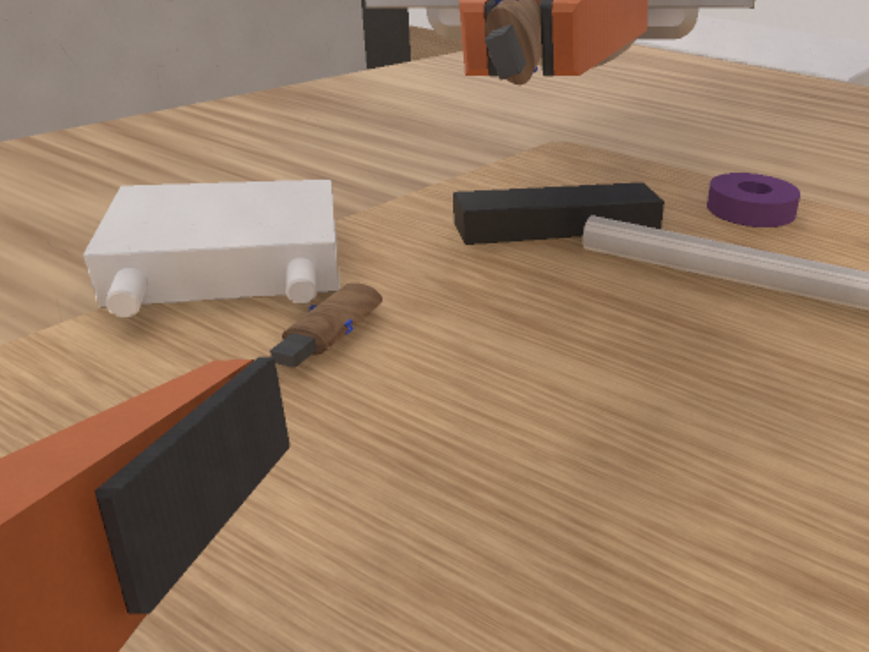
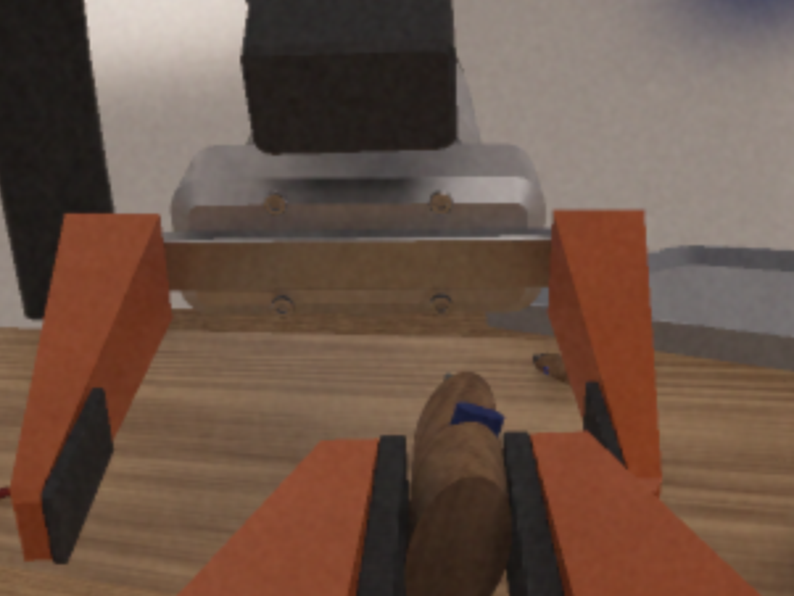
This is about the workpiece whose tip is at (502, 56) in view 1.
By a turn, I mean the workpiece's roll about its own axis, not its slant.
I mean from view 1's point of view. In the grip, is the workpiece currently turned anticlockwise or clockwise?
anticlockwise
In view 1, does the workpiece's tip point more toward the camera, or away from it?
toward
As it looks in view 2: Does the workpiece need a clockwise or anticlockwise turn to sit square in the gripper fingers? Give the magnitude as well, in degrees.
18 deg anticlockwise
